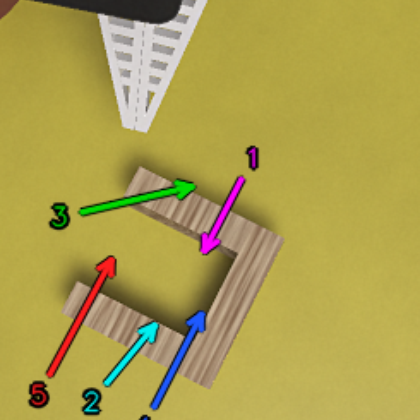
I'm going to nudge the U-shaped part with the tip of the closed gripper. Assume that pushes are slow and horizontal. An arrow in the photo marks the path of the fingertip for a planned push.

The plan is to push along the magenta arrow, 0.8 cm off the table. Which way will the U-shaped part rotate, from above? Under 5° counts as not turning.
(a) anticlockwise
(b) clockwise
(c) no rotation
c
